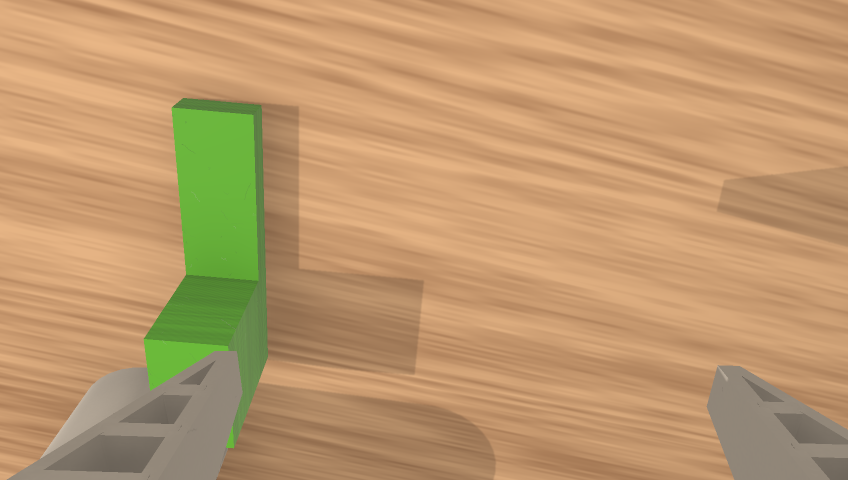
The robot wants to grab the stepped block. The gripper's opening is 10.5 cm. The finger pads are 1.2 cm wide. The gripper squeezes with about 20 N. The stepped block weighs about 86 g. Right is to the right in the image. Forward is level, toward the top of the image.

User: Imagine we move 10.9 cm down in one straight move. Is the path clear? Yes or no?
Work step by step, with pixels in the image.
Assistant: Path of the gripper's tip: (474, 379) to (462, 187)
Height above the table: 12.0 cm to 1.1 cm
Nothing is in the way.
Answer: Yes

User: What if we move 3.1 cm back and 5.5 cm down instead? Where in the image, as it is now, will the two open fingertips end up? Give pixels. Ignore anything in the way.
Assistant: (297, 341) and (631, 351)

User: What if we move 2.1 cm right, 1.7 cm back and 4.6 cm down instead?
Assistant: (357, 321) and (717, 331)

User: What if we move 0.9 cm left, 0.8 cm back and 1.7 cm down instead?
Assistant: (225, 355) and (645, 367)

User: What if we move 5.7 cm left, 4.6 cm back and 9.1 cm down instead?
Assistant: (167, 314) and (447, 322)

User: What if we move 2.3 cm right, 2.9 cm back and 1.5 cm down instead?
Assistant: (354, 426) and (757, 438)

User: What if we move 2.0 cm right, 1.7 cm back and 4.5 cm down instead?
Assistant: (356, 324) and (717, 334)
